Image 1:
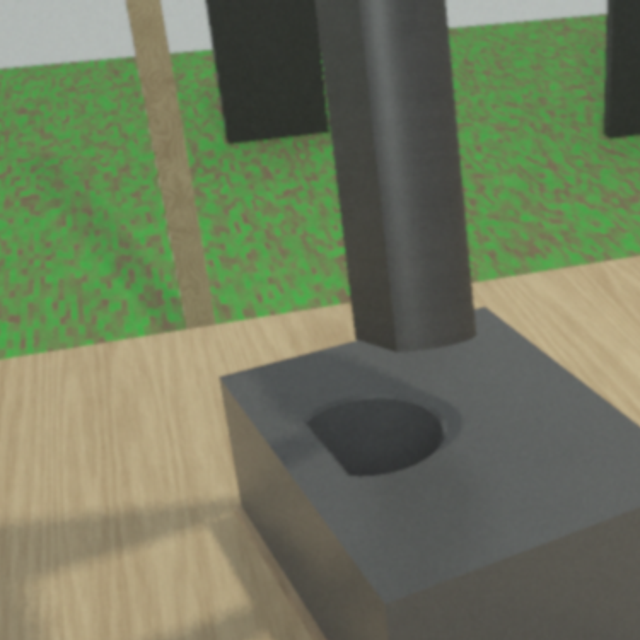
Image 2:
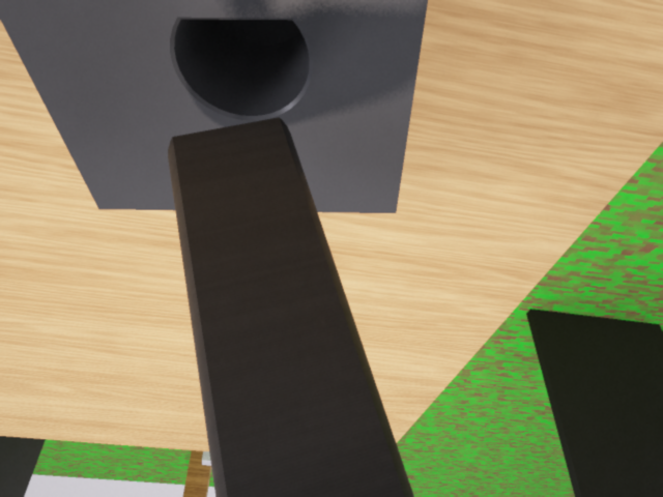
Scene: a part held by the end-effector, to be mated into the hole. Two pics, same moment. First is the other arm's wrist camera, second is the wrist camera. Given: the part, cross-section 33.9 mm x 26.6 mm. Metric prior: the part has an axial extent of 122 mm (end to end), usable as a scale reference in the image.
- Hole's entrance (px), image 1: x=369, y=432
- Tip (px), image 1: x=410, y=339
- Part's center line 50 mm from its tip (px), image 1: x=389, y=138
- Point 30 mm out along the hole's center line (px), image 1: x=360, y=330
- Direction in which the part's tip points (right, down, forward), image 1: [0.08, 0.97, 0.24]
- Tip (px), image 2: x=232, y=153
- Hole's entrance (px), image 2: x=242, y=62
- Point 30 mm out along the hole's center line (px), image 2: x=226, y=127
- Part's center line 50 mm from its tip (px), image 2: x=270, y=311
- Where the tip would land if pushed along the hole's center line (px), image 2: x=243, y=100
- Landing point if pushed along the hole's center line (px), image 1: x=416, y=421
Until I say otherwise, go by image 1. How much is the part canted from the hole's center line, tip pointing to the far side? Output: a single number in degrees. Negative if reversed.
-17.7
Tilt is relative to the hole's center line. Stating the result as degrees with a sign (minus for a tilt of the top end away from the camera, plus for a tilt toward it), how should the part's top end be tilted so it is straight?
+17.7°
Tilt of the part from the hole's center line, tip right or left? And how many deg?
Right, 1.5 deg
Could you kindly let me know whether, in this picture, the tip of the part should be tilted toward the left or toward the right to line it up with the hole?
The tip should be tilted toward the left.
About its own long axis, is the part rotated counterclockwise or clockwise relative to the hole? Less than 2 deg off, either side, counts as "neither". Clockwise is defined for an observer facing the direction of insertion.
neither
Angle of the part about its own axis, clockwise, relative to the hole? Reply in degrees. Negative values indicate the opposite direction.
0.0
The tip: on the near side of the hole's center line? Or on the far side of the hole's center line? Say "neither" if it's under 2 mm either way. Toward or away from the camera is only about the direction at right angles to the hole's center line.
Far side
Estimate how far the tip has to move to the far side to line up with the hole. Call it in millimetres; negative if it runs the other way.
-3.7
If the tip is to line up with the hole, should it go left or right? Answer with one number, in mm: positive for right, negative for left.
-12.4
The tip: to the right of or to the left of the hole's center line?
Right
